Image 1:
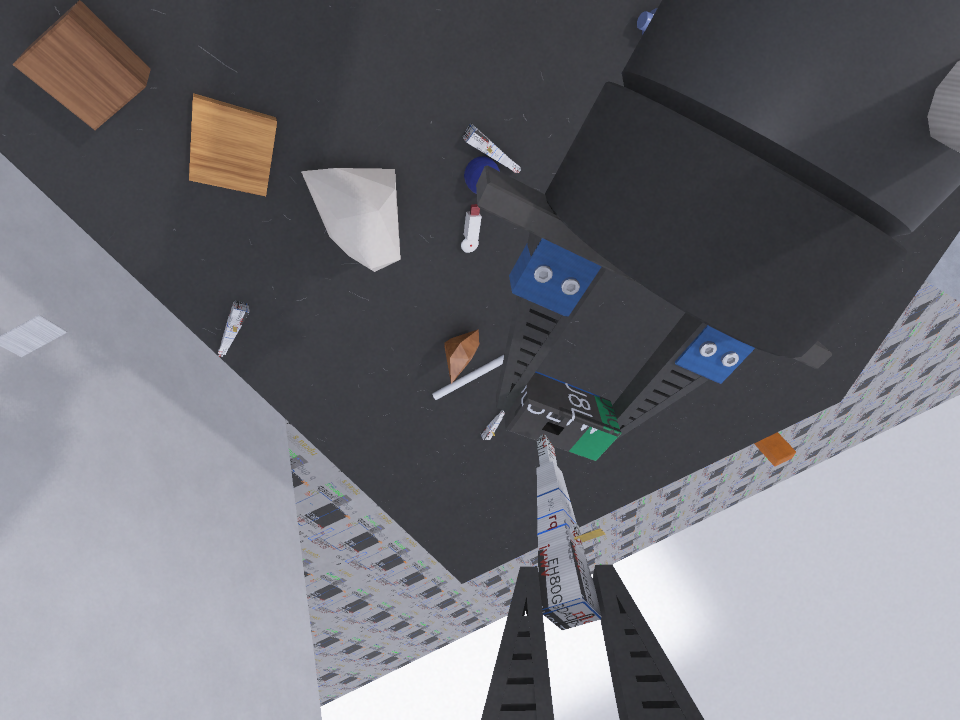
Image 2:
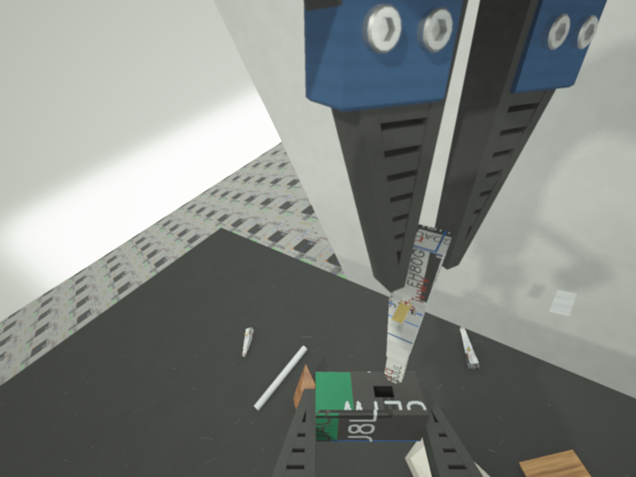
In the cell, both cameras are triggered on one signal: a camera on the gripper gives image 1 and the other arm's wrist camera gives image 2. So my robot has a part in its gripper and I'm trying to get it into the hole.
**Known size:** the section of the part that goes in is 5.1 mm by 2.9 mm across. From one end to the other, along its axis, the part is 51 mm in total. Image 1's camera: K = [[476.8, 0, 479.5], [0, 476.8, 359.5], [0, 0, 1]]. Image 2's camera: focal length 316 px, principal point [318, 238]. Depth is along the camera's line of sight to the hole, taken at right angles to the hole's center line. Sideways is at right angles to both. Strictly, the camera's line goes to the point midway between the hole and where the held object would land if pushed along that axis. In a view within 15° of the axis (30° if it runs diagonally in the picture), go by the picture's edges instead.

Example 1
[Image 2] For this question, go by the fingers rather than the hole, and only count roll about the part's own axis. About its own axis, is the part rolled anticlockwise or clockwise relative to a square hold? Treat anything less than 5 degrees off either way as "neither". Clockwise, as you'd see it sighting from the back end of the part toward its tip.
Anticlockwise
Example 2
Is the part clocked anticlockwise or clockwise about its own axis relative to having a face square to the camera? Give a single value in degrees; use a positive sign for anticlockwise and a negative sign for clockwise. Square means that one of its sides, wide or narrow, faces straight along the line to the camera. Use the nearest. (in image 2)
-9.5
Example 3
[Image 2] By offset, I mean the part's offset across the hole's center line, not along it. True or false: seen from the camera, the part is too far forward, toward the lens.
False
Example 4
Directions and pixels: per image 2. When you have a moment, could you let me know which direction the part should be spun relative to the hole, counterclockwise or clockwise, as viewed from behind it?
Counterclockwise
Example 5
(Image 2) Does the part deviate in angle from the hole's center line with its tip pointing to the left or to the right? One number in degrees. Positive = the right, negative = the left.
0.0
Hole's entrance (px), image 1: [553, 428]
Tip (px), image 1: [544, 437]
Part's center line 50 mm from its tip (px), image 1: [571, 611]
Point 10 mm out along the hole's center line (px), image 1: [557, 454]
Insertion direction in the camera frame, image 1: [0.00, -0.60, 0.80]
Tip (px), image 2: [393, 380]
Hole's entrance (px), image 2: [383, 391]
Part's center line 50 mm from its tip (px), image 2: [422, 239]
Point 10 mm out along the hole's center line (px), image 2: [387, 370]
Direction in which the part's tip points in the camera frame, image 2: [0.00, 0.85, 0.53]
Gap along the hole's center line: 3.4 mm
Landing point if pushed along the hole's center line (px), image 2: [391, 387]
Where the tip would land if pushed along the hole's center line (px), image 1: [543, 428]
